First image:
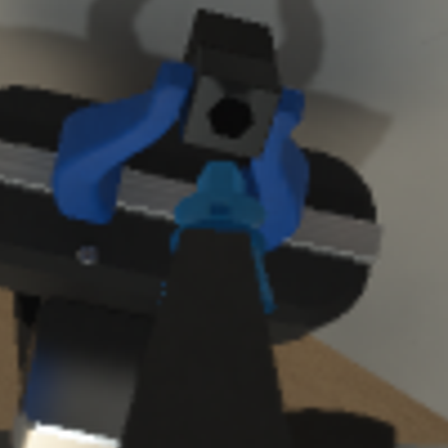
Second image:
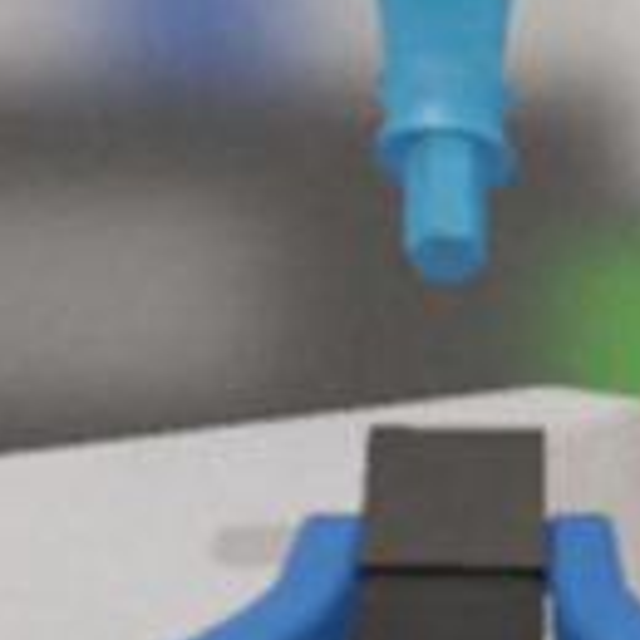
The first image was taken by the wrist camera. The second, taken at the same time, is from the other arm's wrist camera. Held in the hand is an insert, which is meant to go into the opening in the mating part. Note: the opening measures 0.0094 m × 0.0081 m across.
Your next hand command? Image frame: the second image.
Swing the insert's tail end 2.7° right, pivoting on its tip. Roll it 13.1° clockwise, as seen from its tail end. Shift the insert 2 mm right and 1 mm away from the camera. Then guide it straight in.
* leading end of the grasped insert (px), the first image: (221, 179)
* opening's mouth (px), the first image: (231, 117)
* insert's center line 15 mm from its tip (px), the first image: (219, 220)
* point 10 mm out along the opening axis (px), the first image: (233, 141)
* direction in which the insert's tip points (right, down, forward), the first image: [0.04, -0.41, 0.91]
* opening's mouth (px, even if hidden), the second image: (460, 464)
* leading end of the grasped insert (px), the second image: (445, 257)
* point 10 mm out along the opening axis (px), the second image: (464, 375)
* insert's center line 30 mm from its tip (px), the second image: (443, 45)
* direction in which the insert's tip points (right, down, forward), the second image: [0.03, 0.88, -0.47]
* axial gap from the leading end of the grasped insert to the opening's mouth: 23 mm
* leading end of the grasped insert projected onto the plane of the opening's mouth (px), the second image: (435, 456)
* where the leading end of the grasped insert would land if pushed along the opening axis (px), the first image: (217, 122)
